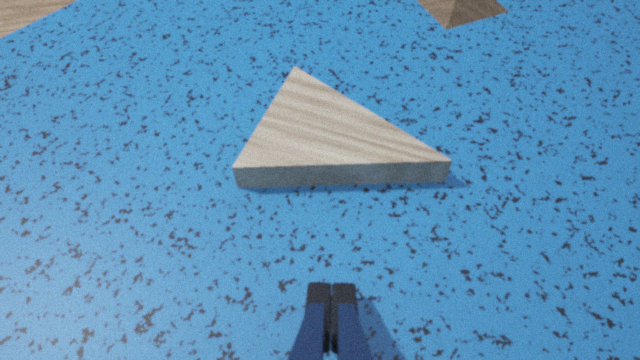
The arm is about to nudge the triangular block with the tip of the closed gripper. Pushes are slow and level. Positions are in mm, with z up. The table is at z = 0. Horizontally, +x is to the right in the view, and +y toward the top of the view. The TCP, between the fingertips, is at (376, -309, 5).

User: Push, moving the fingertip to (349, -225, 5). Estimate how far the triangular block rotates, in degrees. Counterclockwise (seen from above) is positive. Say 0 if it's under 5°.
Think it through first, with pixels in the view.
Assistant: The push goes from (331, 291) to (270, 117).
In the view, it goes mostly up.
The center of mass is at (324, 138).
The push's line passes left of the center of mass.
Pushing up, left of the center of mass, turns it clockwise.
Answer: -47

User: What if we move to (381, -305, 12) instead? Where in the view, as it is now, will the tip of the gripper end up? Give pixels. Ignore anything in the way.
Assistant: (344, 272)

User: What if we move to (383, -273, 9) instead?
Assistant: (348, 197)

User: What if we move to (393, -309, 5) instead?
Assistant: (380, 291)
